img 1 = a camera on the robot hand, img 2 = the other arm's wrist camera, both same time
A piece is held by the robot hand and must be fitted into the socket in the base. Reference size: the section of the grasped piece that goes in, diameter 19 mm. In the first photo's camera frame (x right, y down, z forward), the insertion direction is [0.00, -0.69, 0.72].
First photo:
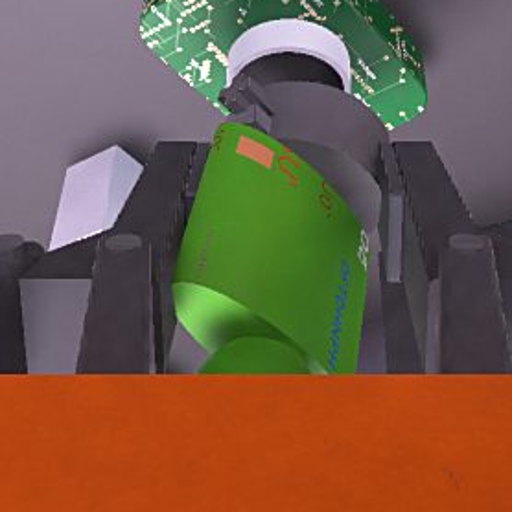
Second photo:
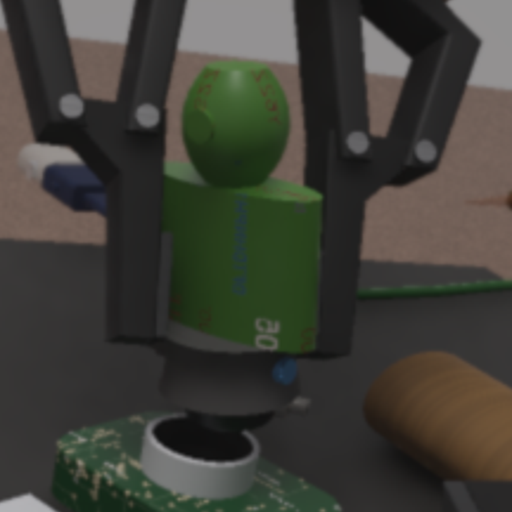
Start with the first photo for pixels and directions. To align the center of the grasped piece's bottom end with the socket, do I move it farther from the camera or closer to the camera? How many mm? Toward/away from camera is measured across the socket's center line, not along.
farther, 0.2 mm
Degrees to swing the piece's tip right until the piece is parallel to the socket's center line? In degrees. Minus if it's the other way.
-9
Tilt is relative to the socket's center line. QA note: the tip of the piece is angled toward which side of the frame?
Right
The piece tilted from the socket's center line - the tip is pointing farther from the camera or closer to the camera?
farther
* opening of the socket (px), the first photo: (288, 91)
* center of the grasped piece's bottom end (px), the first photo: (313, 114)
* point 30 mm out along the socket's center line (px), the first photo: (287, 221)
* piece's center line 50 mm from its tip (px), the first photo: (263, 358)
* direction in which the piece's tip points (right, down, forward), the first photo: [0.16, -0.66, 0.73]
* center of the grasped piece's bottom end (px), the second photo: (229, 413)
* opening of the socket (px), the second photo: (203, 439)
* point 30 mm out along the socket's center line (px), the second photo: (229, 306)
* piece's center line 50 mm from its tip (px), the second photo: (234, 180)
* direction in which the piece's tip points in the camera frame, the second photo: [-0.01, 0.93, 0.36]
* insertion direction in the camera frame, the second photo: [-0.17, 0.92, 0.35]
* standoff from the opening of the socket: 6.1 mm
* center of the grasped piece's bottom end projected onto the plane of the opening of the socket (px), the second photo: (224, 440)
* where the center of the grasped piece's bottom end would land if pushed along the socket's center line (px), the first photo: (312, 90)
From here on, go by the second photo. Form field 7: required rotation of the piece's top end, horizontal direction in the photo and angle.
Right, 9°
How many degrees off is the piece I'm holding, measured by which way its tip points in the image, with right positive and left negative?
9°
